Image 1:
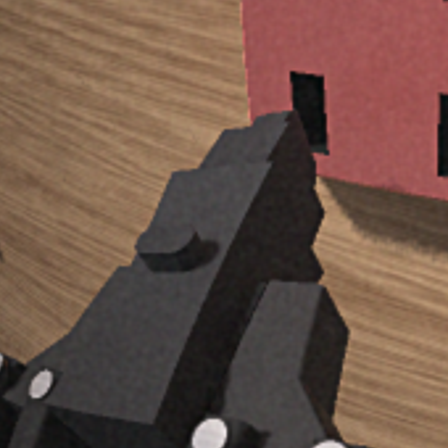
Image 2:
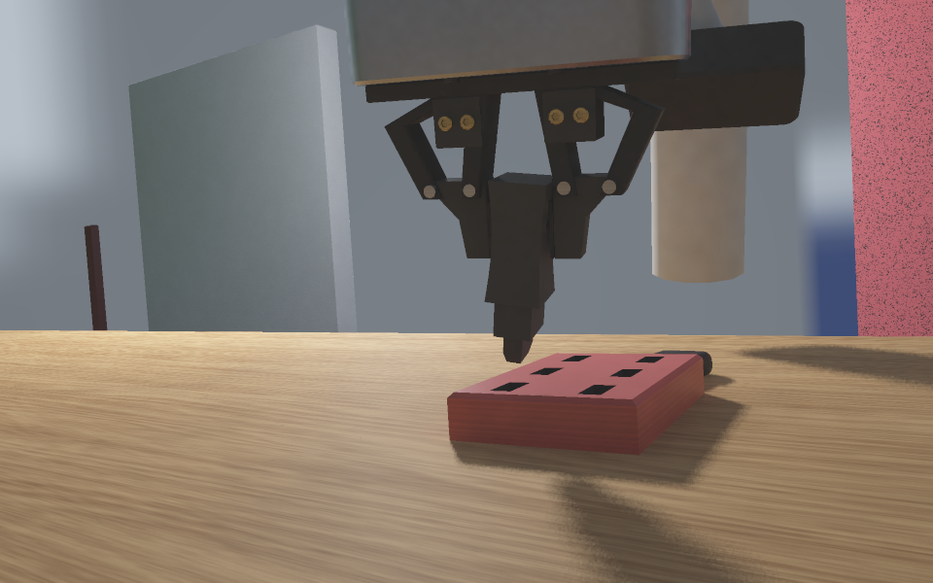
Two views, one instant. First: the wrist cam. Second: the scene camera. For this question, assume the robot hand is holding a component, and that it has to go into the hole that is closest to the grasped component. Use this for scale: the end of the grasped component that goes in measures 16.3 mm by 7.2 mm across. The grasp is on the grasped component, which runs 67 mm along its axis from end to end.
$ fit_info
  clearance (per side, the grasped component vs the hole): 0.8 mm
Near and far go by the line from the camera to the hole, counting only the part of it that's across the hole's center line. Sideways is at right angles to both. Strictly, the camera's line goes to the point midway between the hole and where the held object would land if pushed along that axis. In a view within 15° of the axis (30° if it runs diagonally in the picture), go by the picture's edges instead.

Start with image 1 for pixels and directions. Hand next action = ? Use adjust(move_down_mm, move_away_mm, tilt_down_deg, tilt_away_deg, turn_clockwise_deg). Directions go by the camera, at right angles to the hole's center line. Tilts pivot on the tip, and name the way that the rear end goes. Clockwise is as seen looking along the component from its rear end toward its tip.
adjust(-2.1, 3.2, -15, 3, 9)
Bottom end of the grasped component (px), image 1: (294, 137)
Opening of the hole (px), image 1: (309, 113)
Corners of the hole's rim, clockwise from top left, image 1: (289, 70), (324, 75), (329, 155), (296, 149)
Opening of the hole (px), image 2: (510, 386)
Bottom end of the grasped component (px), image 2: (517, 356)
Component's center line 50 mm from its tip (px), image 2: (523, 226)
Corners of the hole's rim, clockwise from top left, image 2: (489, 390), (510, 382), (530, 382), (510, 391)
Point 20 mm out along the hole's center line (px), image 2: (507, 334)
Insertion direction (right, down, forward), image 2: [0.06, 1.00, 0.05]
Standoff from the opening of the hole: 11 mm
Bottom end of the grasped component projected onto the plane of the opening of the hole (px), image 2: (519, 386)
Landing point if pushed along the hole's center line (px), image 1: (323, 115)
